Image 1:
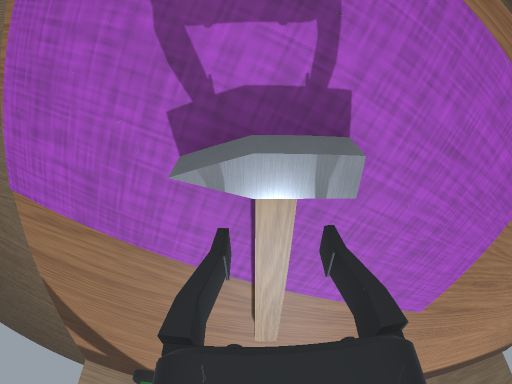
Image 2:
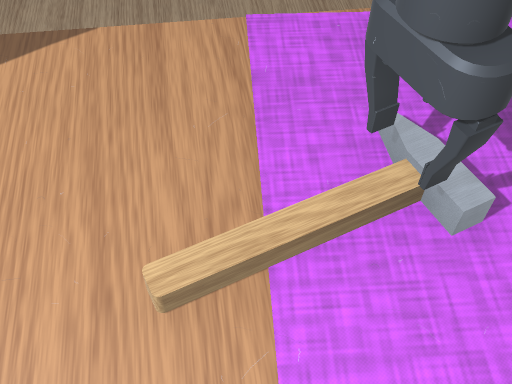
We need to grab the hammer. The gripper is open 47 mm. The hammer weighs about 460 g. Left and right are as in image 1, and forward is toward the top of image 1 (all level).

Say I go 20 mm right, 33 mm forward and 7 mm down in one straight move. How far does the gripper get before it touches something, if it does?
All the way
